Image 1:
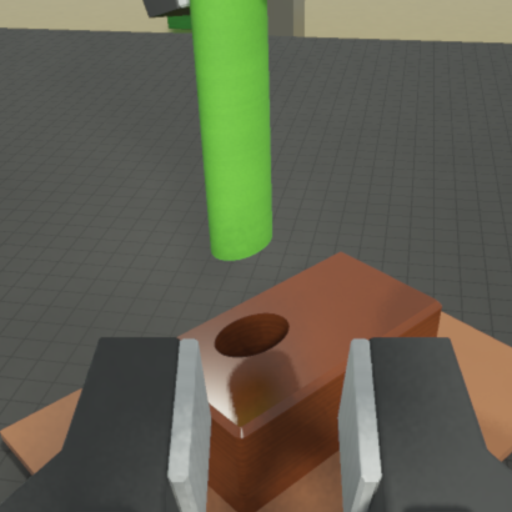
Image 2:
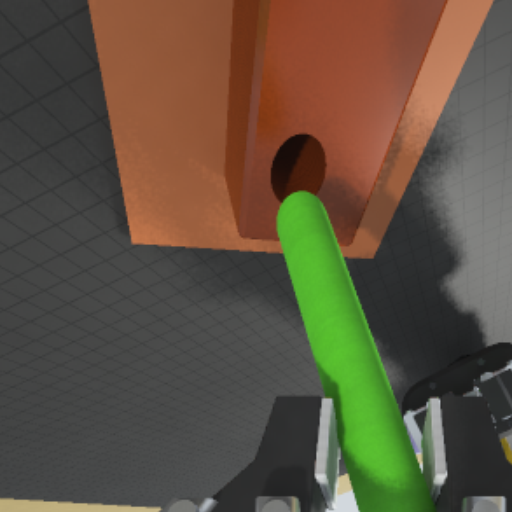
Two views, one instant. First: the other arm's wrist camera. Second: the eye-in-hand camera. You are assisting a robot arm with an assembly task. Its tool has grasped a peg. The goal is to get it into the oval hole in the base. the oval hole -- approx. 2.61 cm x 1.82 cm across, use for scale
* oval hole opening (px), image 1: (252, 334)
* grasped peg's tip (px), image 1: (242, 241)
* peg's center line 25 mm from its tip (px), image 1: (237, 158)
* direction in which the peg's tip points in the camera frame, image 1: [0.02, 0.79, 0.61]
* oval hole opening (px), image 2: (298, 173)
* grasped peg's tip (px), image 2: (303, 226)
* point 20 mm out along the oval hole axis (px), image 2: (313, 215)
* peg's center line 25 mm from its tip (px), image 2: (324, 292)
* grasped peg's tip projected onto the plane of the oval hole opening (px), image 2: (281, 162)
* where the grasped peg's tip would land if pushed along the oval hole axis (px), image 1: (246, 322)

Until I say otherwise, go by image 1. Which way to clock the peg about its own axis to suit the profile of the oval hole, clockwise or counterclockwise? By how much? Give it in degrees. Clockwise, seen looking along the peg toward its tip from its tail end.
clockwise, 16.8 degrees

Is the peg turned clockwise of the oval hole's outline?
No.

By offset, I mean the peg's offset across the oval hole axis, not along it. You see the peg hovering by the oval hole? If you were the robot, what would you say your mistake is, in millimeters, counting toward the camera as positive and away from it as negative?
-7 mm

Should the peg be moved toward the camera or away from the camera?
toward the camera

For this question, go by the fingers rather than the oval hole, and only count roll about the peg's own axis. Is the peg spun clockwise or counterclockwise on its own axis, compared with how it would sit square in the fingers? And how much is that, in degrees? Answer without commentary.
clockwise, 6.0 degrees

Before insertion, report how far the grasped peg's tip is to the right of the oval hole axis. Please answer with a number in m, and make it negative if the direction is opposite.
-0.002

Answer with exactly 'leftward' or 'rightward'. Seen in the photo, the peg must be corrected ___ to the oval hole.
rightward

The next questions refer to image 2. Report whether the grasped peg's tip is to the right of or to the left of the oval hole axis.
left

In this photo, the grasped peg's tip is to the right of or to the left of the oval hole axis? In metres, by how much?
left, 0.004 m
